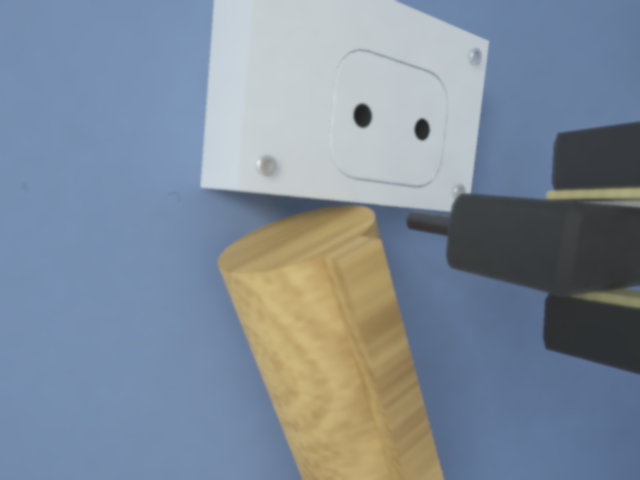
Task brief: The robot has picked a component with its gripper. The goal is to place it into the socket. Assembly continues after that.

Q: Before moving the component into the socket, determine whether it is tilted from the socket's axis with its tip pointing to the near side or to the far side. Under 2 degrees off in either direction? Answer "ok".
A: ok
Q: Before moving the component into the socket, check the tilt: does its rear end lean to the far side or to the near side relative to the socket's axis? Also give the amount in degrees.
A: 1 degree to the far side
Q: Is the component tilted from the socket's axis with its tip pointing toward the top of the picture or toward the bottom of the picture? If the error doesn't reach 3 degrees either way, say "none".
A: none
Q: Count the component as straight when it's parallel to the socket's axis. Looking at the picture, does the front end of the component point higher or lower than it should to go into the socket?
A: higher
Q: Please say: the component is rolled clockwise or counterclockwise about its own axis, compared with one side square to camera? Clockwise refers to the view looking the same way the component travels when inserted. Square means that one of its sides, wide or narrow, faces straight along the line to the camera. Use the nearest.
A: counterclockwise
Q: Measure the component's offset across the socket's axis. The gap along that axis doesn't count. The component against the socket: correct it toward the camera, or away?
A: toward the camera
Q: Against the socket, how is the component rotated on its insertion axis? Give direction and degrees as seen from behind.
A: Anticlockwise 2°
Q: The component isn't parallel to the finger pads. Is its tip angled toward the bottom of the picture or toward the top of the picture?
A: up
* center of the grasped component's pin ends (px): (439, 221)
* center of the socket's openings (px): (393, 123)
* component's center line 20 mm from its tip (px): (512, 232)
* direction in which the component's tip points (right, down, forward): [-0.56, -0.15, 0.82]
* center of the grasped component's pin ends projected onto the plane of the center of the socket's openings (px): (419, 218)
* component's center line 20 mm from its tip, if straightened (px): (511, 229)
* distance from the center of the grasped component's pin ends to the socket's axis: 25.3 mm
